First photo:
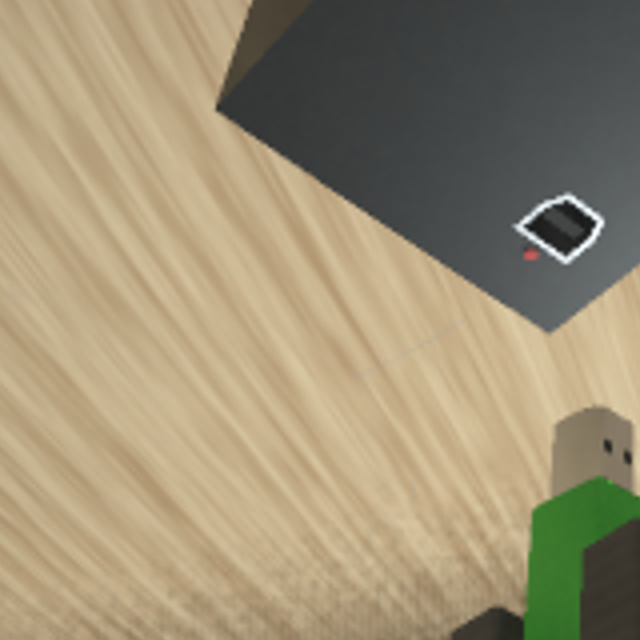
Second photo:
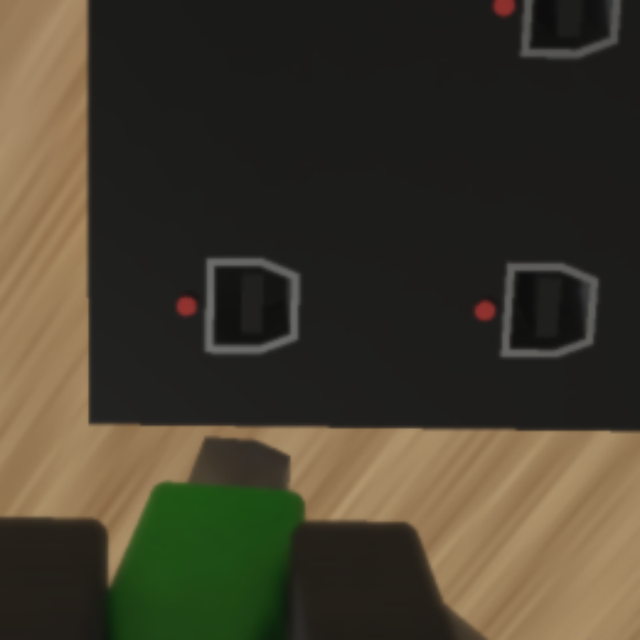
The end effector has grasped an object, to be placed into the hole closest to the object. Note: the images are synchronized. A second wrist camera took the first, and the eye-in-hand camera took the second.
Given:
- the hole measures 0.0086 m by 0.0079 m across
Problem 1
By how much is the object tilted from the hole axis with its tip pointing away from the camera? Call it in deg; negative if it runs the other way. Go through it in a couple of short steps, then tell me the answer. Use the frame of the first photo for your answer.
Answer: If it were straight, the object would be seen about 49° from end-on
It's seen about 55° from end-on
Its rear end leans 55 - 49 = 6° farther from the camera, so its tip points closer to the camera
Answer: -6
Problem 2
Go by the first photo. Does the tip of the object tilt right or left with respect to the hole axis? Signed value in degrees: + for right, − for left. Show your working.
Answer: Tip at [597, 424]
10 mm back along its center line: [595, 493]
If it were straight, that would be at [603, 487]
The difference has a component of 8.5 px left
At about 8.44 px/mm, that's 8.5 / 8.44 = 1.0 mm
Its rear end leans asin(1.0 / 10) = 6° that way, so its tip points right
Answer: 6
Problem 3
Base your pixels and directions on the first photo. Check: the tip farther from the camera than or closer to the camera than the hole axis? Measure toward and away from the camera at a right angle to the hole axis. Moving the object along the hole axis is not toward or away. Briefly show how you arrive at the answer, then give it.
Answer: The first photo: tip at [597, 424], hole at [563, 226]
The second photo: tip at [247, 481], hole at [252, 306]
Let g be the gap along the axis, d the offset away from the first photo's camera, and s the offset to the right in the first photo
s ≈ 2.5 mm
In the first photo it looks 24.7 mm out along the axis: 0.64 g + 0.77 d - 0.01 s = 24.7
In the second photo it looks -1.5 mm across the axis (right is positive): -0.74 d + 0.67 s = -1.5
Solving: g = 33.5 mm, d = 4.3 mm
Answer: farther
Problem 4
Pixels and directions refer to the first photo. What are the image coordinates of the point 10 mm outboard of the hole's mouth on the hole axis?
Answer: [566, 273]
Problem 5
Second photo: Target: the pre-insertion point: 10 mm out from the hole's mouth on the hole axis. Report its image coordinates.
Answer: [254, 337]
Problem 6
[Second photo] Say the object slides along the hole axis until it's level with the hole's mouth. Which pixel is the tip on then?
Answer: [240, 350]
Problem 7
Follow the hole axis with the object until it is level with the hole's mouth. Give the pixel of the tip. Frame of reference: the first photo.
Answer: [582, 248]
